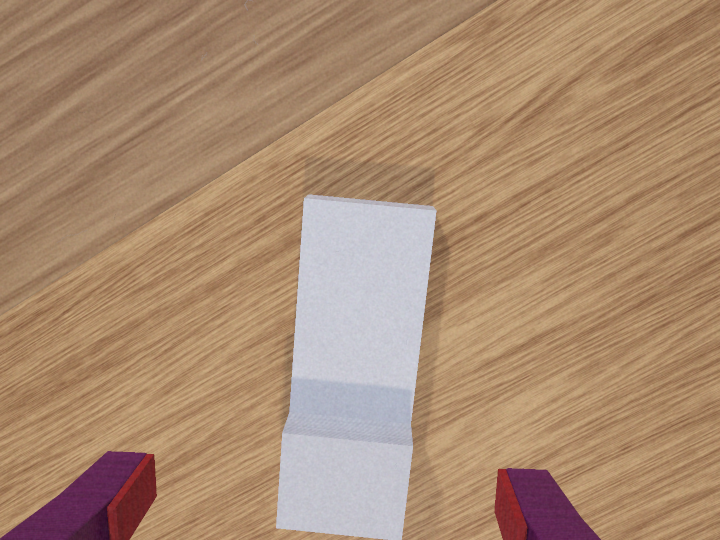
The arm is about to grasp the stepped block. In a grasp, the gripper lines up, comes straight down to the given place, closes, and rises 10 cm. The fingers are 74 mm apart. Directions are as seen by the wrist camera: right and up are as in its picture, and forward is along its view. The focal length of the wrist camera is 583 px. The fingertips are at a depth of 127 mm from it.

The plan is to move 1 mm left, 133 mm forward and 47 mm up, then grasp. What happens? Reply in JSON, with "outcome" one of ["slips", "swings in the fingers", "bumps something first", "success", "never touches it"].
{"outcome": "never touches it"}
